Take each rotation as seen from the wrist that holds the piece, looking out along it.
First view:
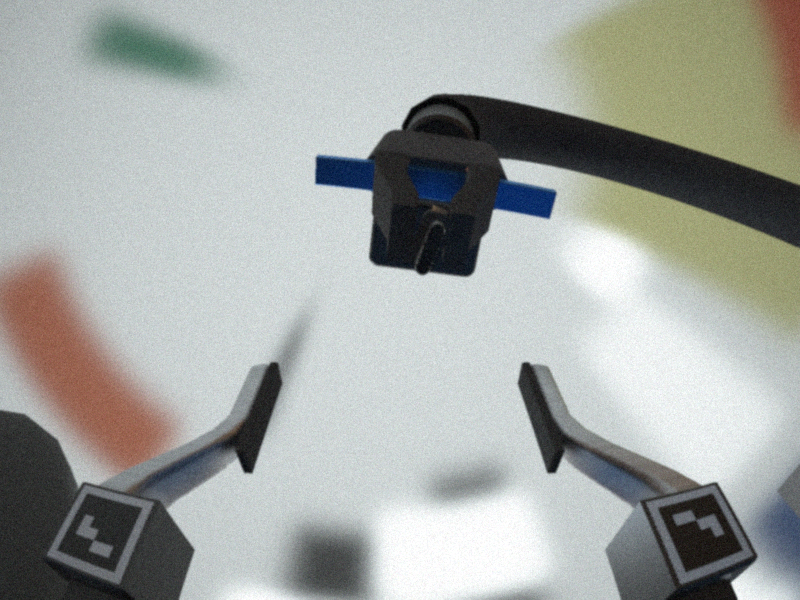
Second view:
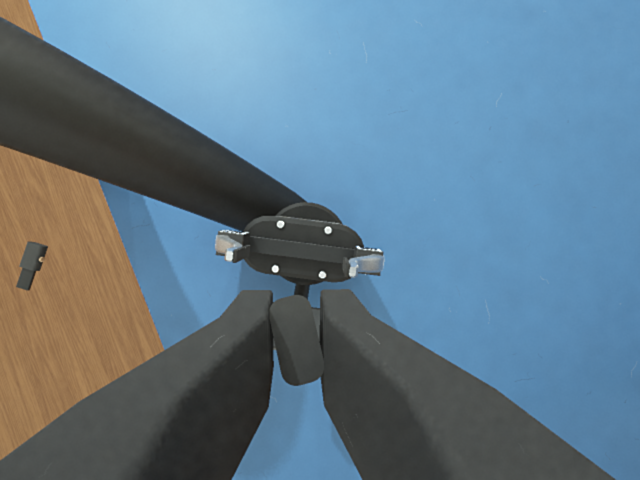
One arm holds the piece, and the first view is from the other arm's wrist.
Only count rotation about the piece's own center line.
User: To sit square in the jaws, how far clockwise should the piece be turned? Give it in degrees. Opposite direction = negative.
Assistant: 13
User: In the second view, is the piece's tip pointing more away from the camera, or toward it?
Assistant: away
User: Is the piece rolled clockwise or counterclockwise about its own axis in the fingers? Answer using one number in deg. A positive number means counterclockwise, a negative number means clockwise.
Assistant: 13
